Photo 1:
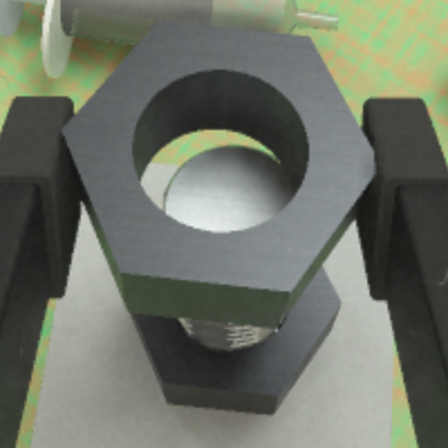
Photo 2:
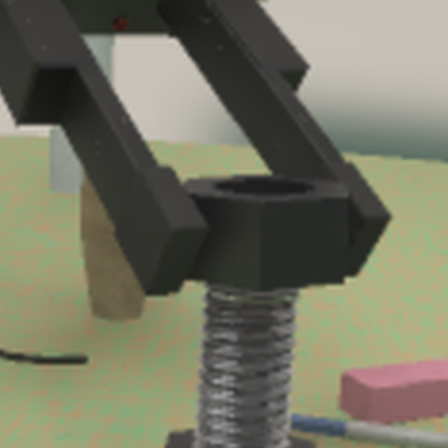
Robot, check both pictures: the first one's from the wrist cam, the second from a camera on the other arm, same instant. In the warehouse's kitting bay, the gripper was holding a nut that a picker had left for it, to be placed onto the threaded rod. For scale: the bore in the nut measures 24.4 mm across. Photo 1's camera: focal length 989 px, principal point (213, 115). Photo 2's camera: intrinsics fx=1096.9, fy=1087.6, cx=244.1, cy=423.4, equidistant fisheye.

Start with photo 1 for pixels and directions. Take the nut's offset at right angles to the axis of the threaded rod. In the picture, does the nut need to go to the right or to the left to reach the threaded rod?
It needs to go to the right.
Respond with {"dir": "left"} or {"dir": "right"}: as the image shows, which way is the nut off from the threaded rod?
{"dir": "left"}
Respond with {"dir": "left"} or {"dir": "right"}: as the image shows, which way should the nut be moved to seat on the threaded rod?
{"dir": "right"}
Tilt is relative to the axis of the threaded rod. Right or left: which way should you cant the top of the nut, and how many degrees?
Left, 2.0 degrees
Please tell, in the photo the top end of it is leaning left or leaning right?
right
